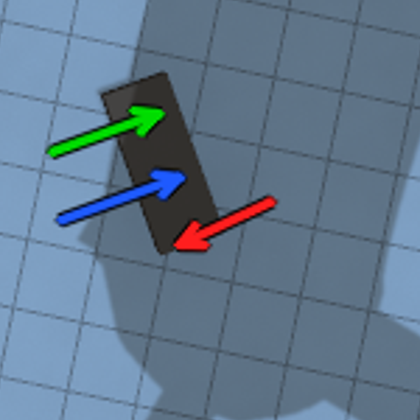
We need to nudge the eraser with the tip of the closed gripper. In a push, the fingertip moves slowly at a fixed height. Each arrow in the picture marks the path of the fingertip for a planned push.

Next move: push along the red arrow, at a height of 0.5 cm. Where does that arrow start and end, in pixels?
From [270, 201] to [179, 244]

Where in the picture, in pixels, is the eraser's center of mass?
[161, 162]

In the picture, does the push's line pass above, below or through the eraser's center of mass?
Below it

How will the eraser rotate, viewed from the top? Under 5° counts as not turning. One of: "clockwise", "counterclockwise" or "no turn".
clockwise
